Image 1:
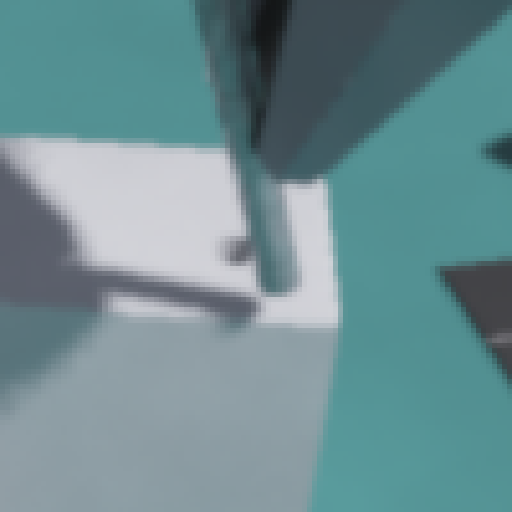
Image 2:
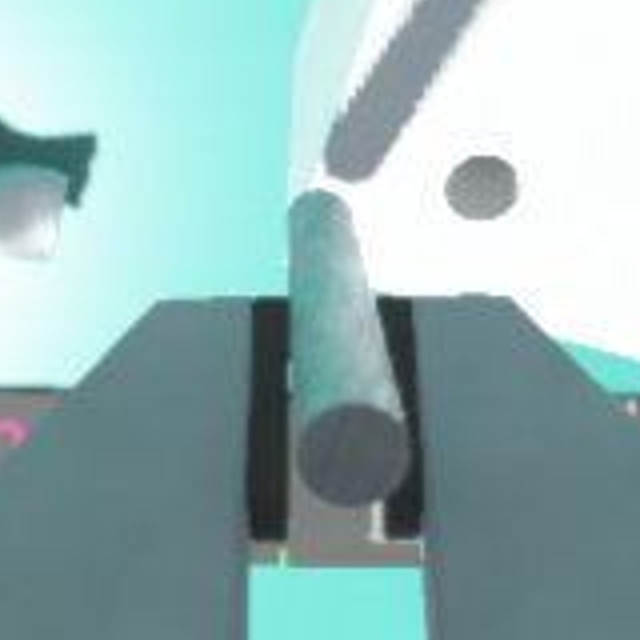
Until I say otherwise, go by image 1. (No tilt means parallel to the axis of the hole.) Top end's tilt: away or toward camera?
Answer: toward
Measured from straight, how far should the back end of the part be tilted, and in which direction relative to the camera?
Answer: 4°, away from the camera
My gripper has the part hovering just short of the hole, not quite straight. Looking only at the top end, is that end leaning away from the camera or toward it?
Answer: Toward the camera.
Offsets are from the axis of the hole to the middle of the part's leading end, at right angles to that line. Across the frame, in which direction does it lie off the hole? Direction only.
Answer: right
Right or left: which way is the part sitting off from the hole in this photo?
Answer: right
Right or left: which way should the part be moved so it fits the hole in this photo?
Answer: left
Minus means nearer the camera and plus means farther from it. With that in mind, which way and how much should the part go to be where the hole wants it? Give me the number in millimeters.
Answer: +12.1 mm
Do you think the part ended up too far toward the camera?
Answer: Yes
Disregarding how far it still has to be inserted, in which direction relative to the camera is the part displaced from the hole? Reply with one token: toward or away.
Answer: toward
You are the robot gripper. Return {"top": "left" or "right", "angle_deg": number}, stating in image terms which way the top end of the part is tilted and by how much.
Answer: {"top": "left", "angle_deg": 15}
